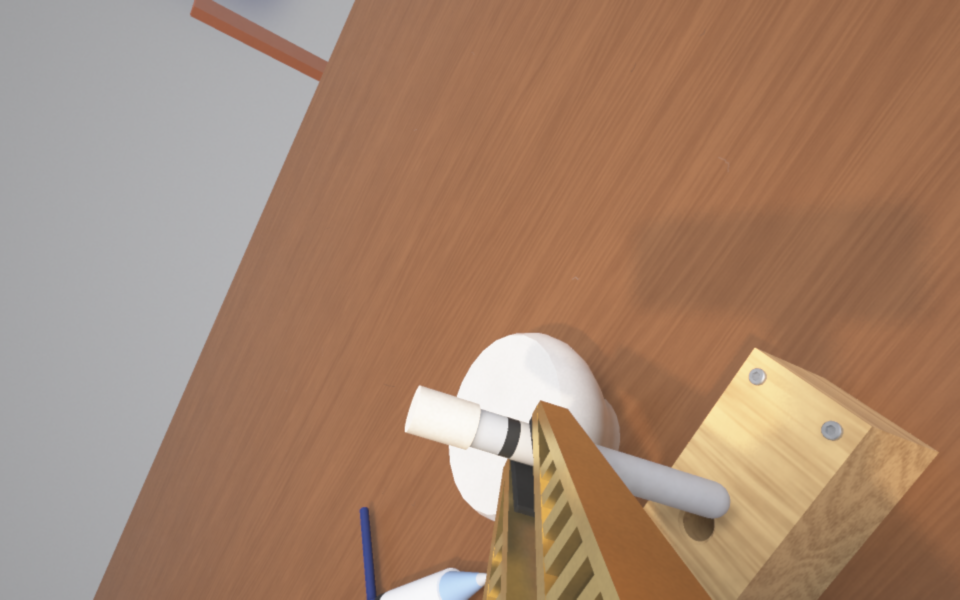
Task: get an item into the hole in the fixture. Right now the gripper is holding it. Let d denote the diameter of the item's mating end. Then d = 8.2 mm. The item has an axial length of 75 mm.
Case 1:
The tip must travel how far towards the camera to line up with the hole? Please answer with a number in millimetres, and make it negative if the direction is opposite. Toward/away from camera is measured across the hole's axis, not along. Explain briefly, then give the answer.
Tip at [726, 503], hole at [696, 521]
Gap along the axis ≈ 9.5 mm
Pushed straight in, it lands at [749, 508]
Its miss has a component of 52.9 px towards the camera
Scale that way ≈ 3.76 px/mm
Offset = 52.9 / 3.76 = 14.1 mm
Answer: -14.1
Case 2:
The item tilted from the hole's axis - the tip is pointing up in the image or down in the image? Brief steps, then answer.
Tip at [726, 503]
50 mm back along its center line: [523, 442]
If it were straight, that would be at [566, 474]
The difference has a component of 27.9 px up in the image
At about 5.21 px/mm, that's 27.9 / 5.21 = 5.4 mm
Its back end leans asin(5.4 / 50) = 6° that way, so its tip points down in the image
Answer: down
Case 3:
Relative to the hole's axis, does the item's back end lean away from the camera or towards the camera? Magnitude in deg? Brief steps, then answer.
If it were straight, the item would be seen about 33° from end-on
It's seen about 54° from end-on
Its back end leans 54 - 33 = 21° away from the camera, so its tip points towards the camera
Answer: away, 21°
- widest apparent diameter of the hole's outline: 39 px
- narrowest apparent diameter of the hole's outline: 31 px
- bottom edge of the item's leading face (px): [724, 512]
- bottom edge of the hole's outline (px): [695, 540]
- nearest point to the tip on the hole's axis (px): [672, 518]
